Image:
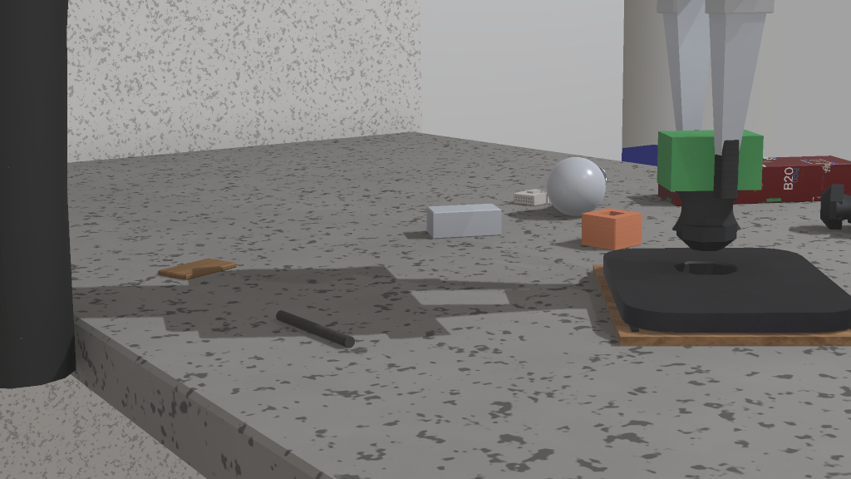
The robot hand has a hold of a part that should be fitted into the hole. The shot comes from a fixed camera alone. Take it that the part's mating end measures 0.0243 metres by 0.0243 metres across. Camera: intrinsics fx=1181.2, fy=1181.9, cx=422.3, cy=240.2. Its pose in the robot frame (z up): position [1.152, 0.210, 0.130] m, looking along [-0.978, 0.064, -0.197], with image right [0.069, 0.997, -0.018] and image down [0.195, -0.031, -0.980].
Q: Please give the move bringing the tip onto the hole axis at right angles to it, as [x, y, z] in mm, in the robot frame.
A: [0.5, 0.3, 0.0]
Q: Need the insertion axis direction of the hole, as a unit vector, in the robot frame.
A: [0.00, 0.00, -1.00]
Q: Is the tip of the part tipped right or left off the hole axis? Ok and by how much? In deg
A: 0°
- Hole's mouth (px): [706, 267]
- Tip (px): [705, 248]
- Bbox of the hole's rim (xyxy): [675, 261, 737, 274]
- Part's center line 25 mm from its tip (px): [707, 192]
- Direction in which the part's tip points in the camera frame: [0.01, 0.98, 0.19]
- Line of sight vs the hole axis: 77°
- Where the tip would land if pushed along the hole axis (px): [705, 267]
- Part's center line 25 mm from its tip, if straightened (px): [707, 192]
